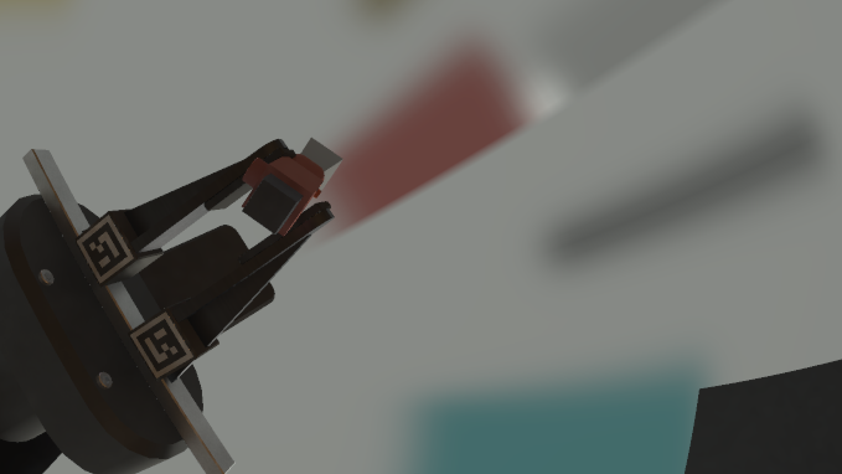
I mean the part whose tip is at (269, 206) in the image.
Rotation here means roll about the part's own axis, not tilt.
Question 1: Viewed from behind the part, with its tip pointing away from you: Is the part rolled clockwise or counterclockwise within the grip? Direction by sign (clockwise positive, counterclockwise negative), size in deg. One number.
+19.6

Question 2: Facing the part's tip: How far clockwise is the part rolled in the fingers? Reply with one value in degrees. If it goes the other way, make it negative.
-19.6

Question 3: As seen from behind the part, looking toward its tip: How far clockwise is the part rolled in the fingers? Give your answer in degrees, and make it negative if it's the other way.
+19.6
